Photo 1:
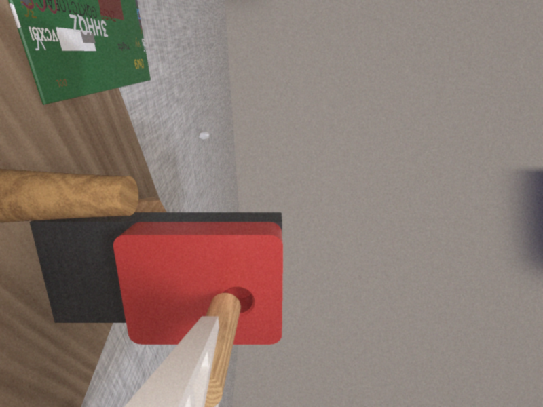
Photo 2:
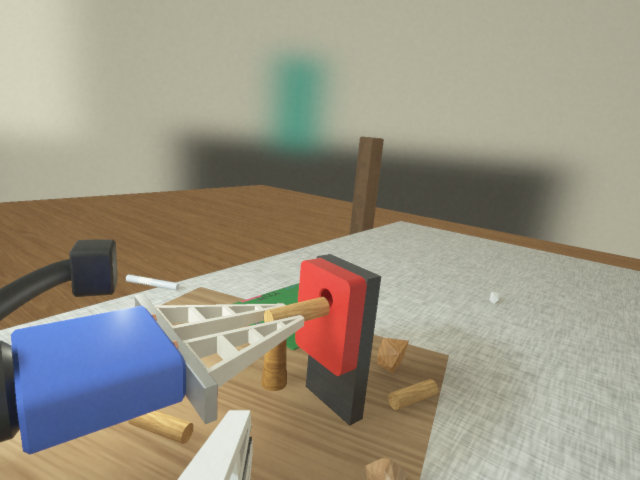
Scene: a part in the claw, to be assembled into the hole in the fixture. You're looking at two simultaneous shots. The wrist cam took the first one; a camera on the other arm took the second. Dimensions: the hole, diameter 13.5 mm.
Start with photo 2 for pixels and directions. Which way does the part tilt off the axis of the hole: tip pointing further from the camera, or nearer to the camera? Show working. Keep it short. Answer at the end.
Tip at (323, 306)
30 mm back along its center line: (286, 315)
If it were straight, that would be at (288, 315)
The difference has a component of 1.4 px further from the camera
At about 0.81 px/mm, that's 1.4 / 0.81 = 1.7 mm
Its rear end leans asin(1.7 / 30) = 3° that way, so its tip points nearer to the camera
Answer: nearer
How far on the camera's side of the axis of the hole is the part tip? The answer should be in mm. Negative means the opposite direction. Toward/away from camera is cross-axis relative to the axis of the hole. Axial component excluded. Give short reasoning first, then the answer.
Photo 2: tip at (323, 306), hole at (325, 298)
Photo 1: tip at (225, 306), hole at (237, 301)
Let g be the gap along the axis, d the offset away from photo 2's camera, and s the offset downward in photo 2
s ≈ 4.8 mm
In photo 2 it looks 2.5 mm out along the axis: 0.79 g + 0.61 d - 0.01 s = 2.5
In photo 1 it looks 2.7 mm out along the axis: 0.59 g - 0.61 d + 0.53 s = 2.7
Solving: g = 2.0 mm, d = 1.6 mm
Answer: -1.6
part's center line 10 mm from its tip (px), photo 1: (221, 320)
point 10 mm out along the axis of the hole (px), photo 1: (234, 316)
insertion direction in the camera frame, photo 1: [0.00, -0.29, 0.96]
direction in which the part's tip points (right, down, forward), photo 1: [0.02, -0.24, 0.97]
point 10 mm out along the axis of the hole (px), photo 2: (314, 301)
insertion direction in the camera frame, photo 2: [0.78, -0.10, 0.62]
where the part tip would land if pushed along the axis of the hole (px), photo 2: (325, 305)
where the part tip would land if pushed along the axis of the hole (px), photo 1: (226, 303)
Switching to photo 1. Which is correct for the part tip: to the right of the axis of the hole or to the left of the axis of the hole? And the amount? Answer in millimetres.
4.7 mm left
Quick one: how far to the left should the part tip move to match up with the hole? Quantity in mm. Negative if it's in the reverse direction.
-4.7
